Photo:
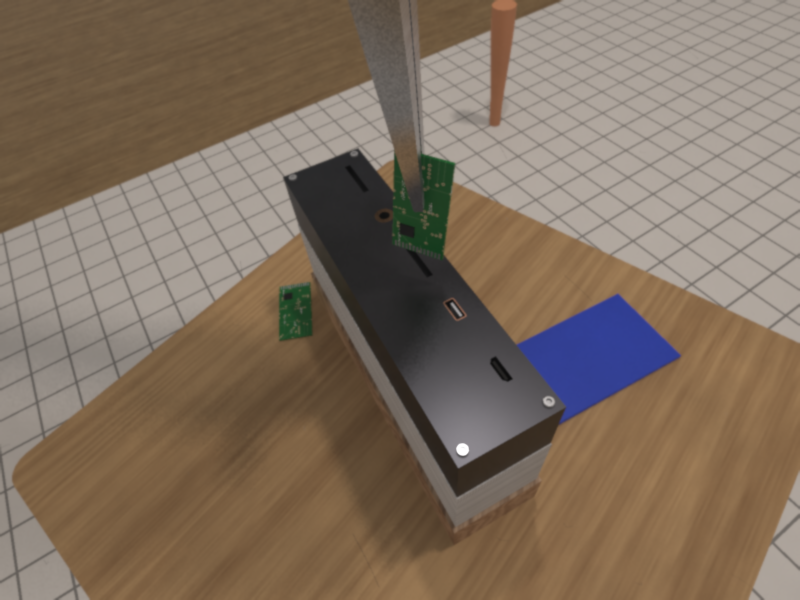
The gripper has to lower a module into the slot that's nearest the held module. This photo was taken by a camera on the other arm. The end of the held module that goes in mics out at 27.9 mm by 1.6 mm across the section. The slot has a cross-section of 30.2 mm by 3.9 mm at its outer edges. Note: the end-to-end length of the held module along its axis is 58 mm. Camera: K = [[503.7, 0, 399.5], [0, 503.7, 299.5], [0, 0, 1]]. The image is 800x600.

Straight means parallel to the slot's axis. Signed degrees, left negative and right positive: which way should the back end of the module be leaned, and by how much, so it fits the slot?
-6°
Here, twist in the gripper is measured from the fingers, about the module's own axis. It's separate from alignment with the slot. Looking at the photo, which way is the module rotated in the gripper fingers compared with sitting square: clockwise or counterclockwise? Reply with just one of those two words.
clockwise
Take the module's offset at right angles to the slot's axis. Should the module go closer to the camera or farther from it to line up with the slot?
Farther
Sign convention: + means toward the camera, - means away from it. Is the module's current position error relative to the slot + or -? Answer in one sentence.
The error is +.
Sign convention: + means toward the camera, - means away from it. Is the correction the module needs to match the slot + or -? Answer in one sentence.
The correction is -.
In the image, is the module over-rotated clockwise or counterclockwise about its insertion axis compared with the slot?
counterclockwise
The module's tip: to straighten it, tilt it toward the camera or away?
Away, by 3°.
